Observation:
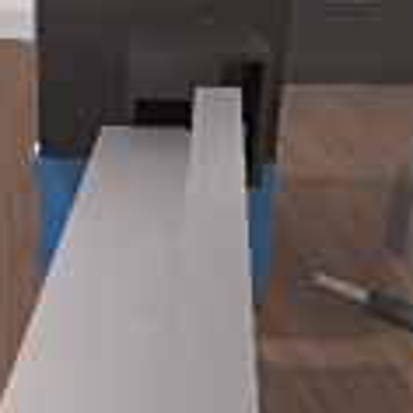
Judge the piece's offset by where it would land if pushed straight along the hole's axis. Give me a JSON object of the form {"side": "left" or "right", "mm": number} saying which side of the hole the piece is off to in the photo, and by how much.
{"side": "left", "mm": 7}
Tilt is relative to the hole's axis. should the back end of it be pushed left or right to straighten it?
right
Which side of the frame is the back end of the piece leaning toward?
Left
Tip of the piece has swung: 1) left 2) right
2
